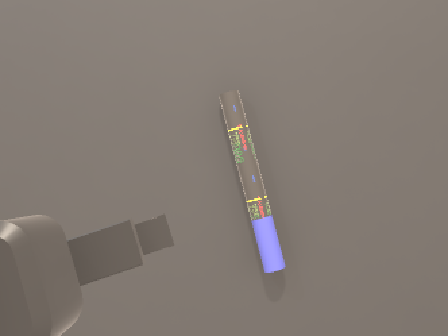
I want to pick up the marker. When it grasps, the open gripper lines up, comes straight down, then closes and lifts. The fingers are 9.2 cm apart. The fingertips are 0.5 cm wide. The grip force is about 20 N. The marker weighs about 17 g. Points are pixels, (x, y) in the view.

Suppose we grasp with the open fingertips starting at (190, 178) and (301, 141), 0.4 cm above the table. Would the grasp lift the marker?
Yes.
